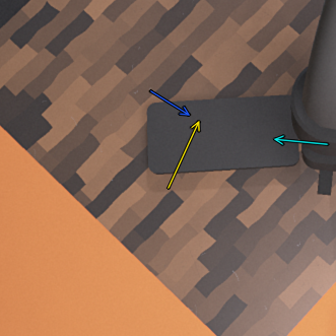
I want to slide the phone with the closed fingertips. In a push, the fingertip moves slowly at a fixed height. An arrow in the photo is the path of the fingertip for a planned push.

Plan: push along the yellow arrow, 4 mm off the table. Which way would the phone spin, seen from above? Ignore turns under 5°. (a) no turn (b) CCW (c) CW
c
